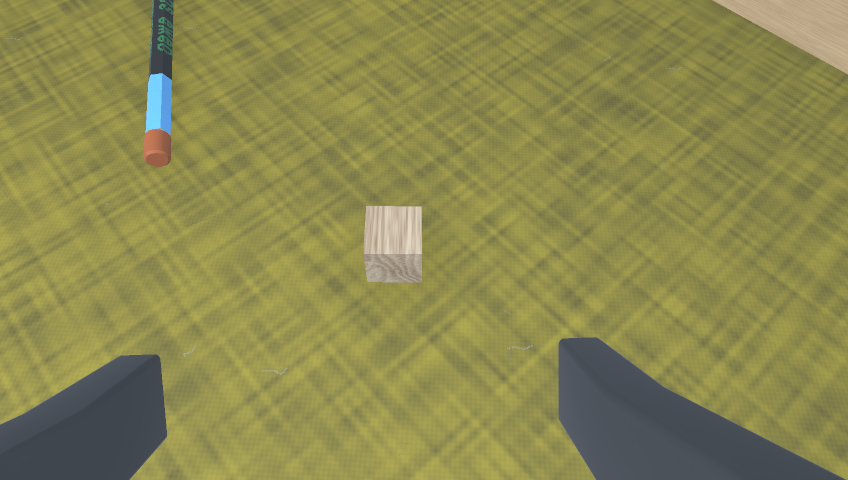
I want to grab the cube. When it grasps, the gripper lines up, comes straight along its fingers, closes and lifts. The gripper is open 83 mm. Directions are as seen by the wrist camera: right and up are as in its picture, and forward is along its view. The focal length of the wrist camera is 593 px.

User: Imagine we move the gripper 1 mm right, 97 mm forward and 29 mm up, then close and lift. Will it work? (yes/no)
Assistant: yes

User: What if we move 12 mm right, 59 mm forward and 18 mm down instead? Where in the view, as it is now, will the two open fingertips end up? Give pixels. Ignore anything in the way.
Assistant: [286, 404] and [553, 393]

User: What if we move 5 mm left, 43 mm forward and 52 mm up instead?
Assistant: [214, 170] and [508, 161]

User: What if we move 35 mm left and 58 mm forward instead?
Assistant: [131, 347] and [402, 336]
